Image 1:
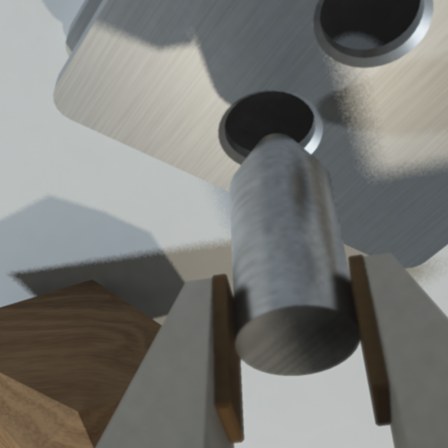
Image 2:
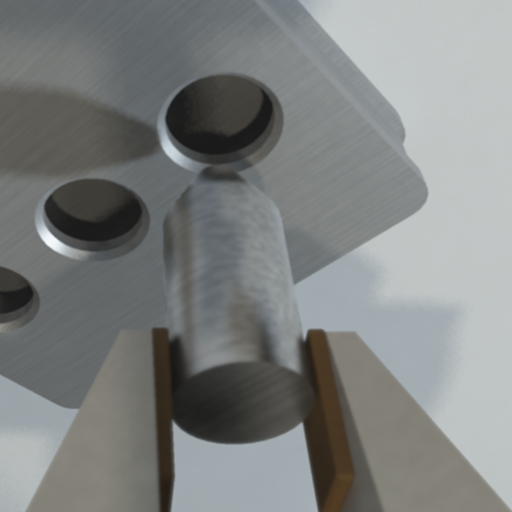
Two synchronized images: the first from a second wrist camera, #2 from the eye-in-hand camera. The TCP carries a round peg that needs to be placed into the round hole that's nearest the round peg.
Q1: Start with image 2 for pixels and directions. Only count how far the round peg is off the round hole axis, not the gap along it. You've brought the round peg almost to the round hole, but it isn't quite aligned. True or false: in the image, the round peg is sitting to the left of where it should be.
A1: True

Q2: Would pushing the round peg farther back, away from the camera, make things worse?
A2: Yes

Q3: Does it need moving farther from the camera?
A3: No.

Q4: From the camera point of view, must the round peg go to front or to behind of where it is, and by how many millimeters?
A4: To front, 4.1 mm
